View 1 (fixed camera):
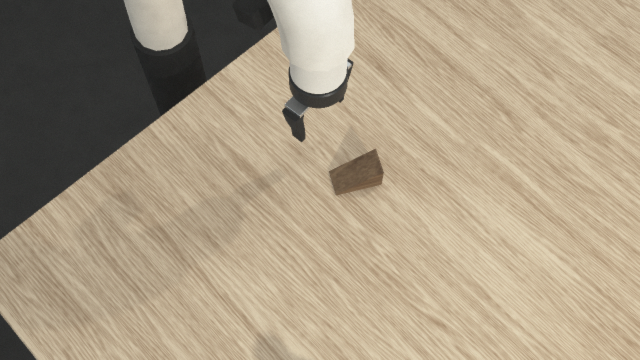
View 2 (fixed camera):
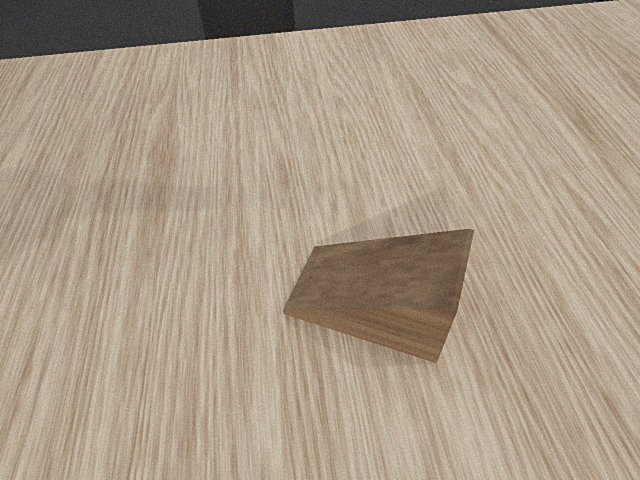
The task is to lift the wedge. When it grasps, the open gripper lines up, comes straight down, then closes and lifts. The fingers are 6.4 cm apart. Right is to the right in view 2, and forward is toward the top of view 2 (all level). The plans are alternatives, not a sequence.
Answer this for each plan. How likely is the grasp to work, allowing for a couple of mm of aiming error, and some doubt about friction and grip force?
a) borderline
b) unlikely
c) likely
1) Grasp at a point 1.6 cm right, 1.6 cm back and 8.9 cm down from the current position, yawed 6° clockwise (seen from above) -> b
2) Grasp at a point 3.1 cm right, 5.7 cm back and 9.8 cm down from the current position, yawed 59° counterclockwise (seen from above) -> c
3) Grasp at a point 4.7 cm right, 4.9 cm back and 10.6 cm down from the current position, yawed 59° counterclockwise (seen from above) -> a
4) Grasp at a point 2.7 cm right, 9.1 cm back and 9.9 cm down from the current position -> b
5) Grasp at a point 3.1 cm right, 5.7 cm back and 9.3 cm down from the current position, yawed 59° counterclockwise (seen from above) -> c
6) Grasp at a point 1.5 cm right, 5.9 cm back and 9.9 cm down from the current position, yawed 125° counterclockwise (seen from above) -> b
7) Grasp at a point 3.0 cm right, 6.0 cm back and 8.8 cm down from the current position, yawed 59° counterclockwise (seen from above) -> c
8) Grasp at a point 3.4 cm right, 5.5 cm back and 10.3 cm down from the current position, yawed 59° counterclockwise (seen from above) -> c
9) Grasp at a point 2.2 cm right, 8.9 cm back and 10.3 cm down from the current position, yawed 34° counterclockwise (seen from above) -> b
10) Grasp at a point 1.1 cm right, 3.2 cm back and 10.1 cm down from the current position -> b
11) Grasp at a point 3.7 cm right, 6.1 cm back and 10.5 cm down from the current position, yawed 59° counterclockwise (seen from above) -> c
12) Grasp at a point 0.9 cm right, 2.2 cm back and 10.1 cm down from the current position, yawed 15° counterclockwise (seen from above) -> b
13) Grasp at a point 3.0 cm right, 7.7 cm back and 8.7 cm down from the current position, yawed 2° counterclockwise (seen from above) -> b
